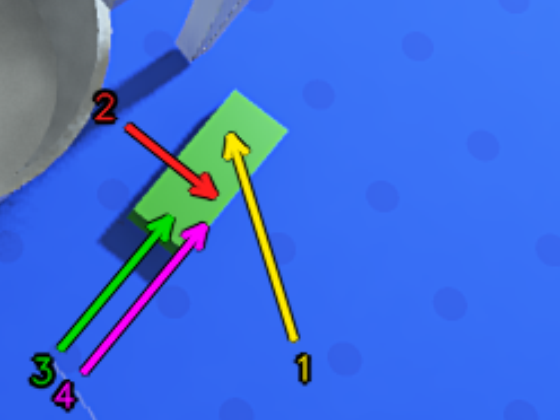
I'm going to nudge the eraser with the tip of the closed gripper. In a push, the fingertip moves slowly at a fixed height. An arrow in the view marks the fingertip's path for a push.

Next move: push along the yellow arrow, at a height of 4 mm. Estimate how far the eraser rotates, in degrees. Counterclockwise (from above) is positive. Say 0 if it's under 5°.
30
